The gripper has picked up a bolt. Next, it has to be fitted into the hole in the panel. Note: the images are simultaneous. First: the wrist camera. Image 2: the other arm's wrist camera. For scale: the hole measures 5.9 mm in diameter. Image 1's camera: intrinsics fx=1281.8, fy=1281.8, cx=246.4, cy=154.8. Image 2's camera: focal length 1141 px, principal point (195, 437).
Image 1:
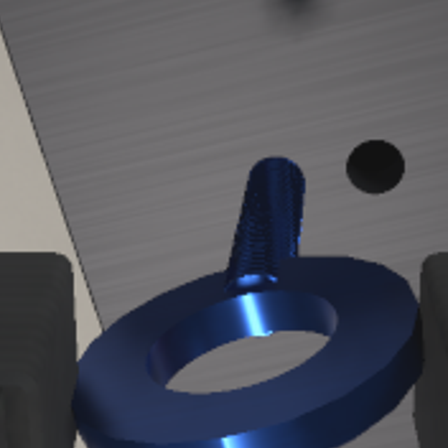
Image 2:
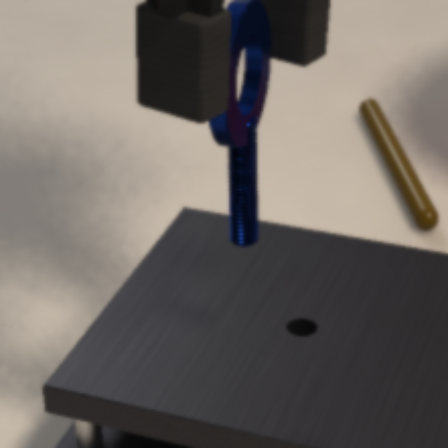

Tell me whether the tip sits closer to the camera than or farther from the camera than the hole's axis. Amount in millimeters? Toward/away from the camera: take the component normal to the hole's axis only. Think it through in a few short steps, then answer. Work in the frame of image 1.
Image 1: tip at (276, 182), hole at (375, 167)
Image 2: tip at (244, 239), hole at (301, 327)
Let g be the gap along the axis, d the offset away from image 1's camera, and s the offset to the right in image 1
s ≈ -9.0 mm
In image 1 it looks 0.1 mm out along the axis: 0.37 g + 0.93 d + 0.09 s = 0.1
In image 2 it looks 14.5 mm out along the axis: 0.82 g - 0.25 d + 0.51 s = 14.5
Solving: g = 21.0 mm, d = -7.4 mm
So: closer, 7.4 mm

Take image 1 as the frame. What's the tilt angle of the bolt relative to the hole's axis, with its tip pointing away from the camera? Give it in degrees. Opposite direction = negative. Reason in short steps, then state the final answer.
If it were straight, the bolt would be seen about 22° from end-on
It's seen about 22° from end-on
Its rear end leans 22 - 22 = 0°
So: 0

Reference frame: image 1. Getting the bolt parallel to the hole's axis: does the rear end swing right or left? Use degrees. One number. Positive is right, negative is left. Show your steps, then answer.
Tip at (276, 182)
30 mm back along its center line: (246, 360)
If it were straight, that would be at (267, 365)
The difference has a component of 20.5 px left
At about 16.19 px/mm, that's 20.5 / 16.19 = 1.3 mm
Its rear end leans asin(1.3 / 30) = 2° that way, so its tip points right
So: 2

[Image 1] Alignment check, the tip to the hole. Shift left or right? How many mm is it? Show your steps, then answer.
Tip at (276, 182), hole at (375, 167)
Gap along the axis ≈ 21.1 mm
Pushed straight in, it lands at (280, 102)
Its miss has a component of 91.0 px left
Scale that way ≈ 10.05 px/mm
Offset = 91.0 / 10.05 = 9.1 mm
So: right, 9.1 mm

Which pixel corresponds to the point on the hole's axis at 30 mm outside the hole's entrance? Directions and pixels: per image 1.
(395, 306)

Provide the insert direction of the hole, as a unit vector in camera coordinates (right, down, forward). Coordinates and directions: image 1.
[0.04, -0.36, 0.93]

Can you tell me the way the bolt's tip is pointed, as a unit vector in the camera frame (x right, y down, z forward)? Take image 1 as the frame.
[0.08, -0.35, 0.93]

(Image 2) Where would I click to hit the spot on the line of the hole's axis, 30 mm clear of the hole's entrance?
(309, 181)

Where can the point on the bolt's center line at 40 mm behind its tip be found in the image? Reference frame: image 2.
(239, 9)

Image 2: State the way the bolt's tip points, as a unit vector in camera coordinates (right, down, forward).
[0.05, 0.74, 0.67]

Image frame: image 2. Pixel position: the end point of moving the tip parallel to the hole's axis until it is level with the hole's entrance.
(243, 340)

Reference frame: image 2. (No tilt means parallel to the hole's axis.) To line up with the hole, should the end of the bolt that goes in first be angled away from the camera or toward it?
toward

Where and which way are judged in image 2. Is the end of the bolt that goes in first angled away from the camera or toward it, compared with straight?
away
